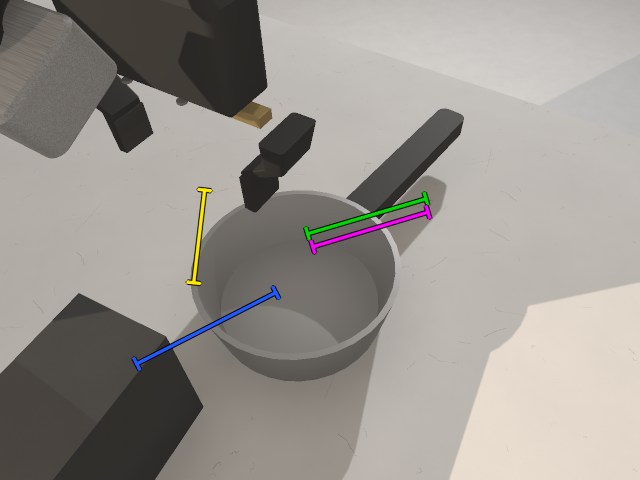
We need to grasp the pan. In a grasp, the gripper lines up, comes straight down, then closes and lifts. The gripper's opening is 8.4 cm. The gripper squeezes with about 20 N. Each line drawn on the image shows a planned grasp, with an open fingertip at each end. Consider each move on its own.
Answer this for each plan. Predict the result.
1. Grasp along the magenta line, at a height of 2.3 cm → It swings in the fingers, since they grip too far from its center of mass.
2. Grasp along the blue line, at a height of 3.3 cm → A finger hits the plastic block on the way in.
